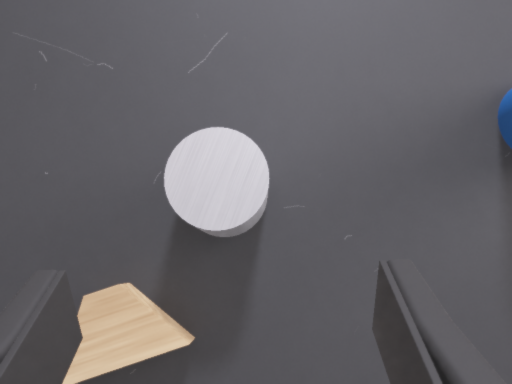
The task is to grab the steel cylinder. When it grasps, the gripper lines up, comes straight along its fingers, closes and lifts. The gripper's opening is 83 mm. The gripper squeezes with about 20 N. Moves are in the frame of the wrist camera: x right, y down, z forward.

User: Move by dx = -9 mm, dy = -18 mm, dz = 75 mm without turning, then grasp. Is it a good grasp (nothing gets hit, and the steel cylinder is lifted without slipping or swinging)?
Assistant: No
